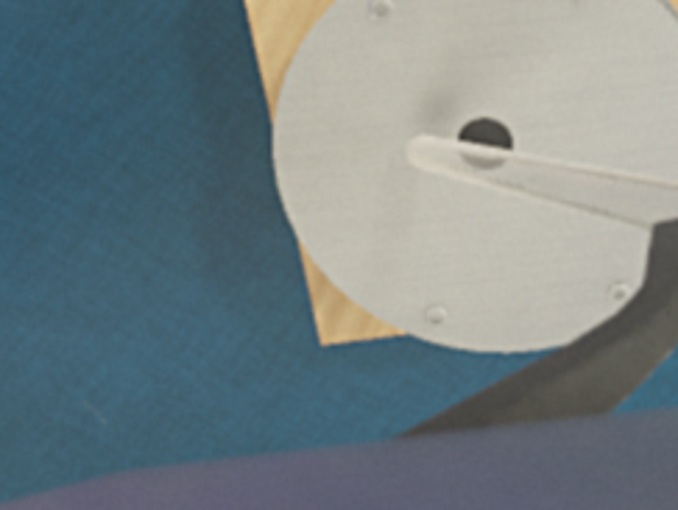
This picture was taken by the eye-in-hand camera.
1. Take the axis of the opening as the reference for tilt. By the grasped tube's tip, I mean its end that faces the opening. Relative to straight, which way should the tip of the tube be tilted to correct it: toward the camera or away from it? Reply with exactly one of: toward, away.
toward
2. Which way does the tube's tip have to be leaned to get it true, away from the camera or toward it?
Toward
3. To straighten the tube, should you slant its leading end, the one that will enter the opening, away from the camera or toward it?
toward
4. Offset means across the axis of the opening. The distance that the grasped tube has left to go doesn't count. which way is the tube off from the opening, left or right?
left
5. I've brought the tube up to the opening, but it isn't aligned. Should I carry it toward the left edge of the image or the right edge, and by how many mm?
The right edge, 13.1 mm
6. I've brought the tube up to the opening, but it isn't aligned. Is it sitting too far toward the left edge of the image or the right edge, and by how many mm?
The left edge, 13.1 mm
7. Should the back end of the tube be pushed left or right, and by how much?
Left, 16°
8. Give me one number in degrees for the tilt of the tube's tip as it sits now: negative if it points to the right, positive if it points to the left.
+16°
